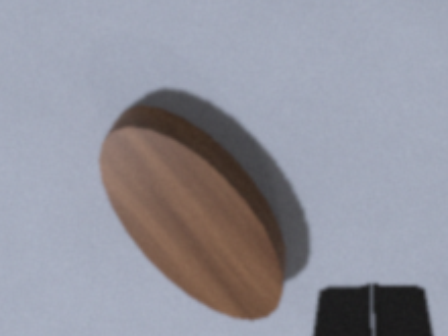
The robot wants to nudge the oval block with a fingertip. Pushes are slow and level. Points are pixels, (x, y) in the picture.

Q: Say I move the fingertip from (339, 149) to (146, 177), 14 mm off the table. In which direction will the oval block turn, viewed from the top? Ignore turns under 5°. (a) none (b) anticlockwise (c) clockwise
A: b

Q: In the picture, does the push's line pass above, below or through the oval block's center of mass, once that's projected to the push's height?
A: Above it

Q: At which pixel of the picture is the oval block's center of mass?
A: (198, 216)
